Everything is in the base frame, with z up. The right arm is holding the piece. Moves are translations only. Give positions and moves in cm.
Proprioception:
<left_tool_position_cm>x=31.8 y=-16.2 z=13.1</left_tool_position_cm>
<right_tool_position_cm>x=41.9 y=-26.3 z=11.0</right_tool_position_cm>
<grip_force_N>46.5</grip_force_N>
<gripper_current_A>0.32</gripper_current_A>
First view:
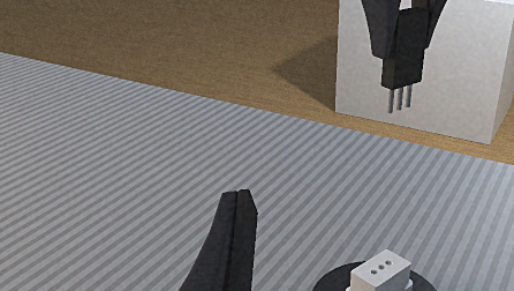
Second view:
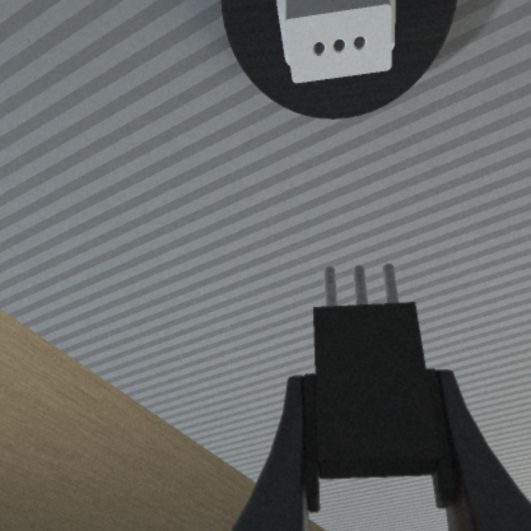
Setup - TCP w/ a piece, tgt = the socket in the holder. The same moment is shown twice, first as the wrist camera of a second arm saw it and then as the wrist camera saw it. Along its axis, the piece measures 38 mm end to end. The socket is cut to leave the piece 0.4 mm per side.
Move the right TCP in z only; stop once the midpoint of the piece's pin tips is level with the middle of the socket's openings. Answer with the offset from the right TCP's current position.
x=0.0 y=0.0 z=-7.8
